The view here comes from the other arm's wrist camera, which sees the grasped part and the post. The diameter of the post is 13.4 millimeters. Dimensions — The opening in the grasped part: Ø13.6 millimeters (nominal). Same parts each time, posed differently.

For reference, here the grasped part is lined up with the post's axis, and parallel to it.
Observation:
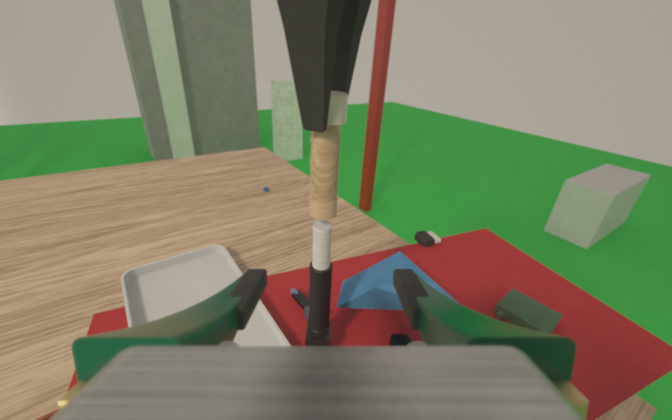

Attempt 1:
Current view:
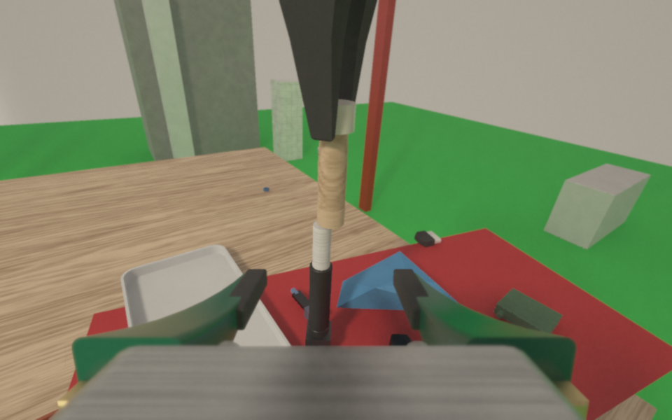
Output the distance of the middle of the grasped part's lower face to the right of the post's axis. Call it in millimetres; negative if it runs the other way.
5.5

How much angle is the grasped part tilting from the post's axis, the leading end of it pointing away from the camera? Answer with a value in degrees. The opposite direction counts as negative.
0
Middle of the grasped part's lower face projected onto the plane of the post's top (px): (330, 228)

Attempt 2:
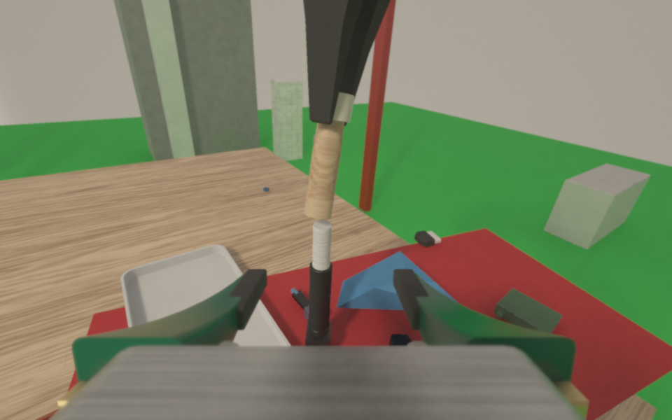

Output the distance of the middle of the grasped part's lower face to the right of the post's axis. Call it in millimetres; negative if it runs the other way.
-3.7

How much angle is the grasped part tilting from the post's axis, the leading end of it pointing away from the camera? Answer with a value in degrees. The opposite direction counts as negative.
-12
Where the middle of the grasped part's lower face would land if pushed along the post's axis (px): (317, 226)

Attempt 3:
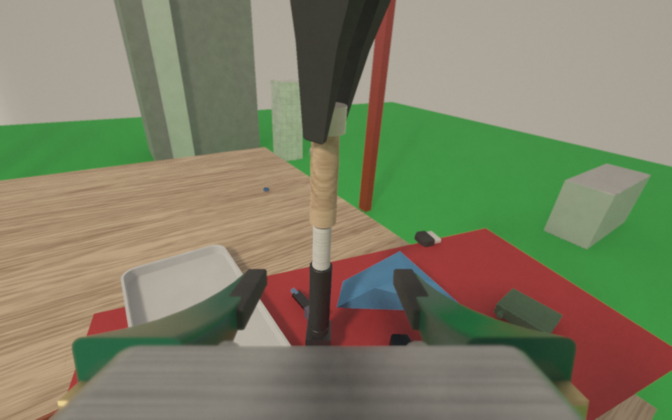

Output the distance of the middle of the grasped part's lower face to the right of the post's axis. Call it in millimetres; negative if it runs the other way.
0.0

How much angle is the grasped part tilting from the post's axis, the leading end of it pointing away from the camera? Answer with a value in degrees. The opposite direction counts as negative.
0
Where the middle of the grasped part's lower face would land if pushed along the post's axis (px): (322, 224)

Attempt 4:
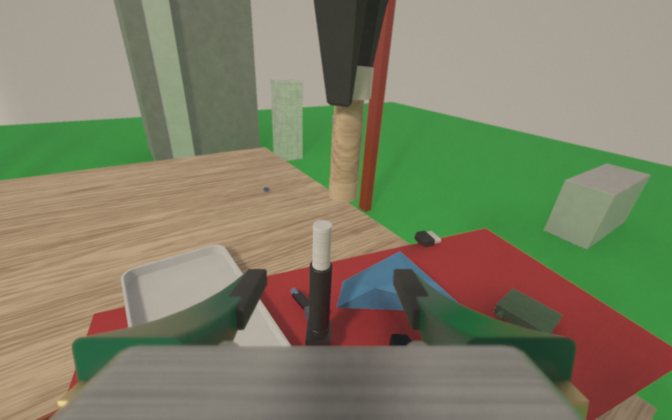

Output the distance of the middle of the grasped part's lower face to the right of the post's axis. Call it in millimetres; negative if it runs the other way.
13.1

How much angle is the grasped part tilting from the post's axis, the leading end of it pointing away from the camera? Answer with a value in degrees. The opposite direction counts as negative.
0
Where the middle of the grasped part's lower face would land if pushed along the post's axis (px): (340, 226)
